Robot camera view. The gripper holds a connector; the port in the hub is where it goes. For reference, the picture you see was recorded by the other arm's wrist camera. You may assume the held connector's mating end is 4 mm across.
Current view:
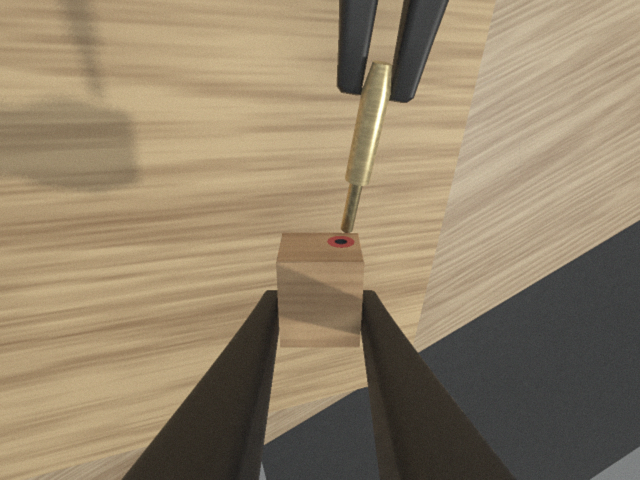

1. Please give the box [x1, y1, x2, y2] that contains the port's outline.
[334, 238, 347, 244]
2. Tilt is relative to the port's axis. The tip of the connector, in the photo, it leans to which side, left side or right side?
left
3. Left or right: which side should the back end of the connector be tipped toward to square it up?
Left
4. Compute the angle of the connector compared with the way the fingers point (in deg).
17
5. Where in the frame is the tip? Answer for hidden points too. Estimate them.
(346, 230)
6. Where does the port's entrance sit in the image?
(340, 241)
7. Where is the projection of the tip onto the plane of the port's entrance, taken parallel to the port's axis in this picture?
(345, 241)
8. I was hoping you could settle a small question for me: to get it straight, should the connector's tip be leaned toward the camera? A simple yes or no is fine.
Yes
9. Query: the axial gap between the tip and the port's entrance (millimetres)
4
